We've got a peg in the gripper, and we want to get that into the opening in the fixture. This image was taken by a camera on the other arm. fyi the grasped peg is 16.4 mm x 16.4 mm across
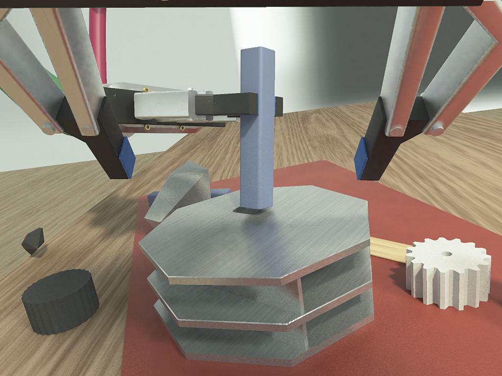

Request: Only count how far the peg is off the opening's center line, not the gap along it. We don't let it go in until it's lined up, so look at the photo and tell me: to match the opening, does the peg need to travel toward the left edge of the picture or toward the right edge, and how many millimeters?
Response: Toward the left edge, 4 mm
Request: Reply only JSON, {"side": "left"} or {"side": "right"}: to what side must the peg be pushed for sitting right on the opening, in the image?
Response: {"side": "left"}
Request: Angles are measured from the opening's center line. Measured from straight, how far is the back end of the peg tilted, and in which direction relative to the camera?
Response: 8.9°, away from the camera
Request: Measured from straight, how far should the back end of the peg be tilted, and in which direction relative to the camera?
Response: 8.9°, toward the camera
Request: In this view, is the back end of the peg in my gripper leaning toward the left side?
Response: No
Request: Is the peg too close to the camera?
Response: Yes.
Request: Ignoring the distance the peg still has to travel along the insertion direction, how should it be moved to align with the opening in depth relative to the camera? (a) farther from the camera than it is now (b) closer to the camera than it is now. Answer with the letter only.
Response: a
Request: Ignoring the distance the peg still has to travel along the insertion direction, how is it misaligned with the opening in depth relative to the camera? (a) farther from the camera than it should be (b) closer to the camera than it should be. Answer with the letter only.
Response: b
